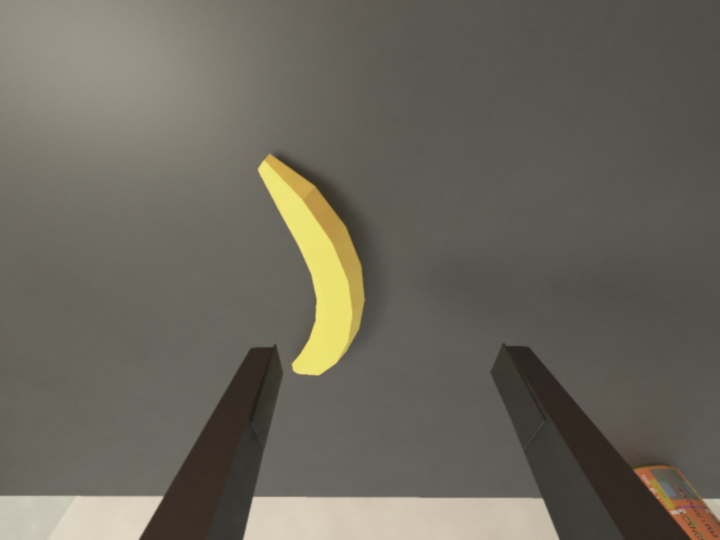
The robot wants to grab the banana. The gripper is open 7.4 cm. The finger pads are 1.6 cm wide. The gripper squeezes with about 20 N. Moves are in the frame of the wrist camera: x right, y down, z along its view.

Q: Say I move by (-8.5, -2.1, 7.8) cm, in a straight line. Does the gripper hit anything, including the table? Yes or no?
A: Yes

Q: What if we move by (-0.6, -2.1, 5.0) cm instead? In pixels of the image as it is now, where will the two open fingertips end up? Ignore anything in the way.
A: (295, 288) and (437, 287)

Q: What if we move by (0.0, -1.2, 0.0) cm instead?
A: (280, 324) and (495, 323)
